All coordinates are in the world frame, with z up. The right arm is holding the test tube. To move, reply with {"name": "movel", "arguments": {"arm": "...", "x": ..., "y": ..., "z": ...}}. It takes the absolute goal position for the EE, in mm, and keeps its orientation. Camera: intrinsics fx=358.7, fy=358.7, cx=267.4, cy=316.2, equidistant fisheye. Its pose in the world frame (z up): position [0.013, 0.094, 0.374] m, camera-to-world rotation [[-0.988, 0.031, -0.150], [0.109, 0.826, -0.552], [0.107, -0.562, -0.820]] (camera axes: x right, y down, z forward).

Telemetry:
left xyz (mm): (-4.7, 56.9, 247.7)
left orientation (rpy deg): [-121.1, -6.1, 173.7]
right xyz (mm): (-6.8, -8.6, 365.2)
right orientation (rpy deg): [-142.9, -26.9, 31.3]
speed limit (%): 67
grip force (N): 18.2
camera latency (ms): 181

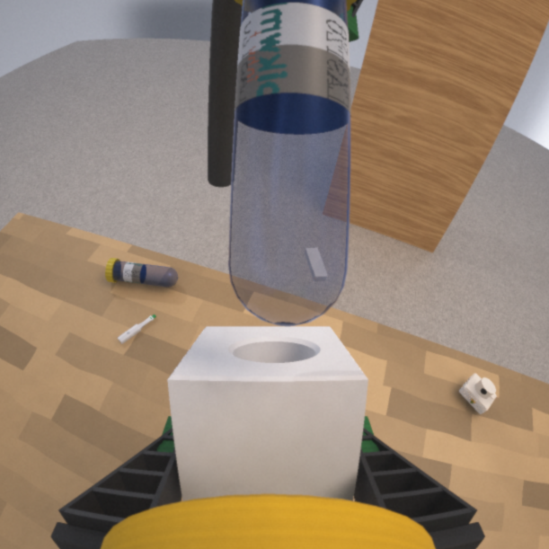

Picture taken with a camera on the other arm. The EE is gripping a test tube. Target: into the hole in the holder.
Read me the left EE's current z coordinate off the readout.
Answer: 247.7 mm
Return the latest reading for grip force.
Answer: 18.2 N
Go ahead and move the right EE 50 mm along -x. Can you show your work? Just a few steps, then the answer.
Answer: Now at (-6.8, -8.6, 365.2)
Move by (-50.0, 0.0, 0.0)
x: -6.8 - 50.0 = -56.8
y: -8.6 + 0.0 = -8.6
z: 365.2 + 0.0 = 365.2
Final answer: {"name": "movel", "arguments": {"arm": "right", "x": -56.8, "y": -8.6, "z": 365.2}}
